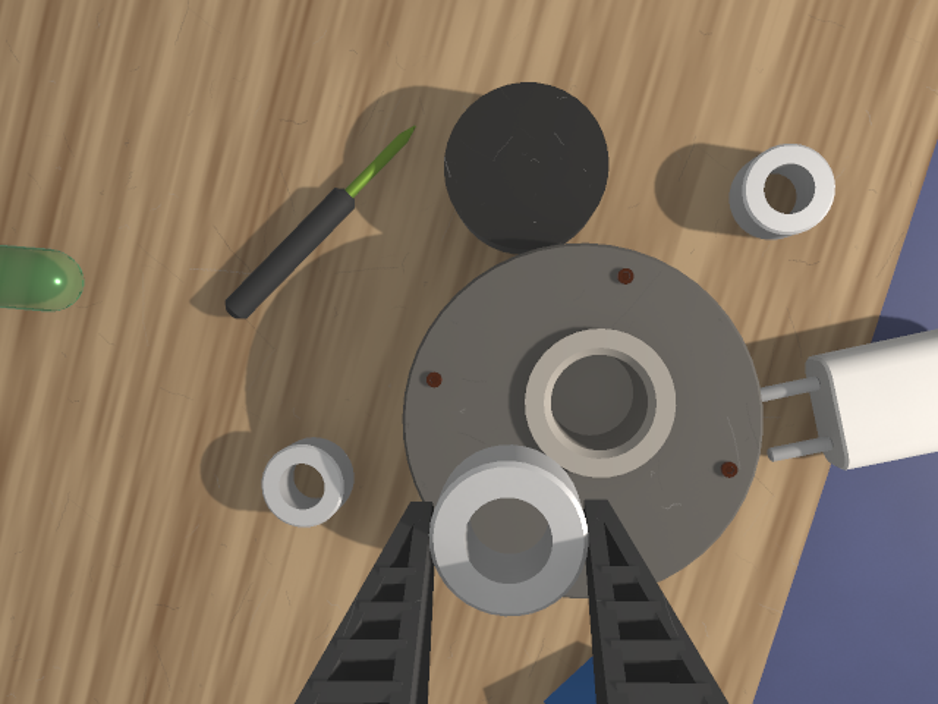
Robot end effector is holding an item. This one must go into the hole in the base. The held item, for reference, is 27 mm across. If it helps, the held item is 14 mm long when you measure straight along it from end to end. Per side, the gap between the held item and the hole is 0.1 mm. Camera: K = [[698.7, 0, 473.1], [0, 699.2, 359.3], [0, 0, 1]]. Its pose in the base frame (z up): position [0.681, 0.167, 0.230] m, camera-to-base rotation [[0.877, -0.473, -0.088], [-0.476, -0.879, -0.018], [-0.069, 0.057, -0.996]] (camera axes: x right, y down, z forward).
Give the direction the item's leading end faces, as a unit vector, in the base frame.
[0.01, 0.02, -1.00]

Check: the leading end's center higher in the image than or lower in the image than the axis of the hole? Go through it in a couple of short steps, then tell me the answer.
Leading end at [509, 515], hole at [599, 403]
Gap along the axis ≈ 66.8 mm
Pushed straight in, it lands at [513, 449]
Its miss has a component of 46.9 px down in the image
Scale that way ≈ 3.53 px/mm
Offset = 46.9 / 3.53 = 13.3 mm
Answer: lower

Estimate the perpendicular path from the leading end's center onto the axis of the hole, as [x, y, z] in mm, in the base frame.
[27.5, 0.2, 0.0]

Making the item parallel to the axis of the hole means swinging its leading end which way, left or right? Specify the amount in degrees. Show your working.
Leading end at [509, 515]
10 mm back along its center line: [508, 532]
If it were straight, that would be at [508, 531]
The difference has a component of 0.3 px right
At about 5.76 px/mm, that's 0.3 / 5.76 = 0.1 mm
Its rear end leans asin(0.1 / 10) = 1° that way, so its leading end points left
Answer: 1° right

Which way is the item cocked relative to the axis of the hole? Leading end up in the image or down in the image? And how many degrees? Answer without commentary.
1° up

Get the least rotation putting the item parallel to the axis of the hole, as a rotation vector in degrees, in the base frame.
[-1, 0, 0]

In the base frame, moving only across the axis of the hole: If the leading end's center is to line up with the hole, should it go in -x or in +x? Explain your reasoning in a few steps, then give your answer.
Move right ≈ 24.1 mm, along [0.88, -0.48, 0.00]
Move down in the image ≈ -13.3 mm, along [-0.48, -0.88, 0.00]
x: 24.1 × 0.88 + -13.3 × -0.48 = 27.6 mm
Answer: +x

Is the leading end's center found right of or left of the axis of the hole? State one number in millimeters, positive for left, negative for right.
24.1
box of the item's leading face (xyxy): [438, 445, 581, 584]
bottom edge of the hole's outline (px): [599, 451]
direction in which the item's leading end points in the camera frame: [0.06, -0.08, 0.99]
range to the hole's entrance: 19.9 cm
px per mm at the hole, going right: 3.6
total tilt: 1°
